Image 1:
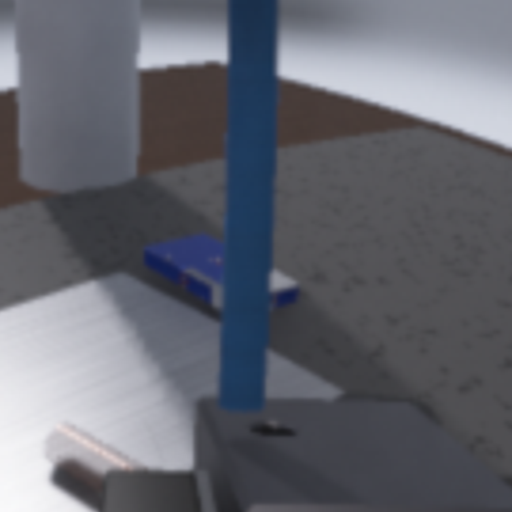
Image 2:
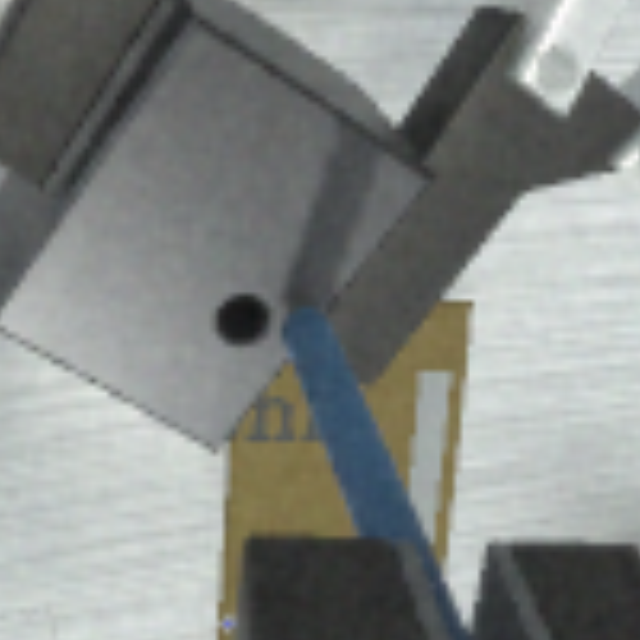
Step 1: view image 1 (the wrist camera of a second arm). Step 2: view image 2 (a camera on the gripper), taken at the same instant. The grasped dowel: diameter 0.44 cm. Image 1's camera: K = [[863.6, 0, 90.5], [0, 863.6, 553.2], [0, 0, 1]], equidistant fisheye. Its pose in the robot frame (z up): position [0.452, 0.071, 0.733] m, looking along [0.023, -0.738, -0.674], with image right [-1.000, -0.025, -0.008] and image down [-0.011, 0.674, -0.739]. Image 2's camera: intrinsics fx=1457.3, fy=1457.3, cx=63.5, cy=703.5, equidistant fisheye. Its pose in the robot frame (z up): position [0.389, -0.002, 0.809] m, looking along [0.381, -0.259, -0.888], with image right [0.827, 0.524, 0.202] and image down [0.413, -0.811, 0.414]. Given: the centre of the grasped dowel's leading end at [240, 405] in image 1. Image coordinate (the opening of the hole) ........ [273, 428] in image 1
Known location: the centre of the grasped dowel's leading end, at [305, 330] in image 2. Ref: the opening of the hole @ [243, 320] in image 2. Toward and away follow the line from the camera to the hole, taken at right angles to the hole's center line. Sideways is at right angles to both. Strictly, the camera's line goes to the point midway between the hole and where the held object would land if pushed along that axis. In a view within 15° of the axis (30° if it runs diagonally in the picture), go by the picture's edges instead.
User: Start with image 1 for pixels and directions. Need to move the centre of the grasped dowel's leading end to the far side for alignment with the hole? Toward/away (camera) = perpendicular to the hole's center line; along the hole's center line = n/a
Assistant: yes
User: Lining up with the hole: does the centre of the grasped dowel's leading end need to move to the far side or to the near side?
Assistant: far side
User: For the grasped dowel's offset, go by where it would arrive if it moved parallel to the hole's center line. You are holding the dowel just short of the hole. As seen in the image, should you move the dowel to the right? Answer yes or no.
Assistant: Yes
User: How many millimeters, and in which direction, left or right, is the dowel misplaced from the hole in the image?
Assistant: 3.3 mm, left
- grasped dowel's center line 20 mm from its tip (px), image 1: [250, 190]
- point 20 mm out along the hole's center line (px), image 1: [285, 225]
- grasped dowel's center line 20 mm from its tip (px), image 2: [352, 441]
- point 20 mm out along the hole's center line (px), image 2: [280, 426]
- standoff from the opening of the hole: 3.1 mm
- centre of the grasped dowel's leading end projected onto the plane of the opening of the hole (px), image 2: [299, 316]
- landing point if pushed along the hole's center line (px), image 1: [239, 437]
